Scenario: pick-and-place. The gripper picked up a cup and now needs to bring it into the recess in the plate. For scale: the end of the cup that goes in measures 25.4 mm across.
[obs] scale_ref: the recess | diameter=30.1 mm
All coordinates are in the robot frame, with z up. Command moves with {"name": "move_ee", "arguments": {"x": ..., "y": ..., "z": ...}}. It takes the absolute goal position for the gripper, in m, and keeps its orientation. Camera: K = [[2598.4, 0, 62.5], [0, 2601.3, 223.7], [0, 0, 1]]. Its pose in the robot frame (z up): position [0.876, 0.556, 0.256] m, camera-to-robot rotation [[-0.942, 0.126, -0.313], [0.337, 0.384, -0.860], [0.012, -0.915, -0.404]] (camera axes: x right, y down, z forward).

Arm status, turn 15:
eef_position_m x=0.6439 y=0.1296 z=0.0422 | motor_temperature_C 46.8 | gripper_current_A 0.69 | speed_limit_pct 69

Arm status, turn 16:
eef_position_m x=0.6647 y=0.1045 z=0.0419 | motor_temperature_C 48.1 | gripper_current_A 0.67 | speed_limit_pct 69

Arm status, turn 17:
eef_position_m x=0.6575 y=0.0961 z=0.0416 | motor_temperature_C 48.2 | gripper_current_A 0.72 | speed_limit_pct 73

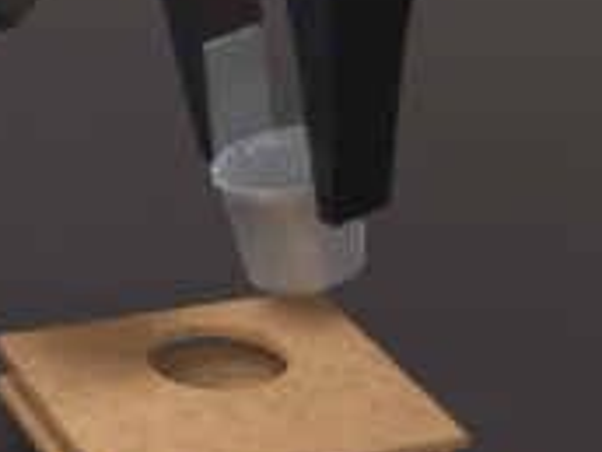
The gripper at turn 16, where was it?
x=0.6647 y=0.1045 z=0.0419
